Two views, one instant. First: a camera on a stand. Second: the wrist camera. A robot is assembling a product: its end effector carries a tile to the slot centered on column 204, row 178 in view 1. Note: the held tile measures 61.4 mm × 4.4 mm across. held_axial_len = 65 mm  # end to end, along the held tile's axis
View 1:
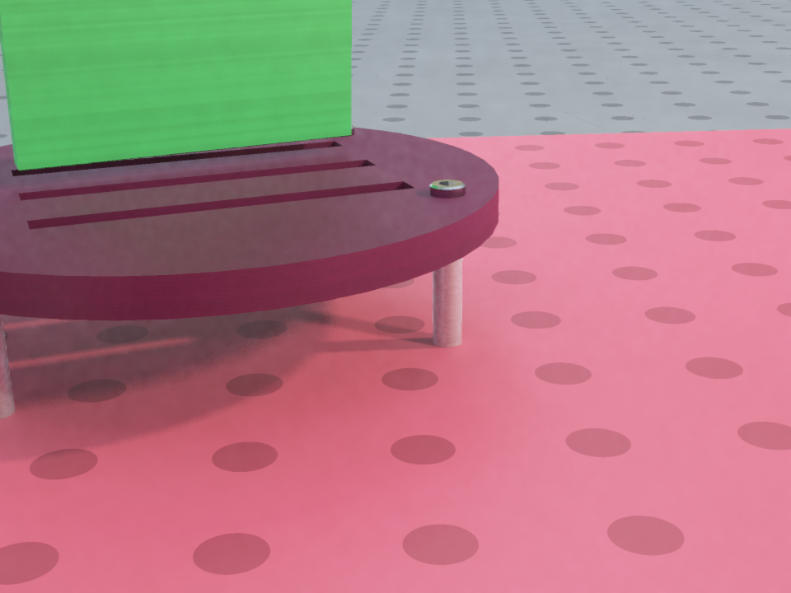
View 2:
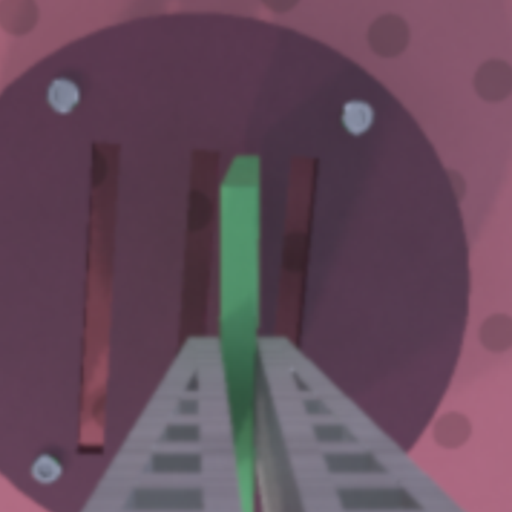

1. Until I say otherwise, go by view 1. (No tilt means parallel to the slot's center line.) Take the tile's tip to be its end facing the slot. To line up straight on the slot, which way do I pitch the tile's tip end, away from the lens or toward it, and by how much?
Toward the lens, 4°
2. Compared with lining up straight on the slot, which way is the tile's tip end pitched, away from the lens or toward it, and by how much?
Away from the lens, 4°
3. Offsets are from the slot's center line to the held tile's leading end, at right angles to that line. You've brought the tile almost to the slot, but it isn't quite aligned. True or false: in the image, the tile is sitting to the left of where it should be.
True
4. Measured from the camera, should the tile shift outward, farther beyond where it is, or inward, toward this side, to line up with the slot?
Inward
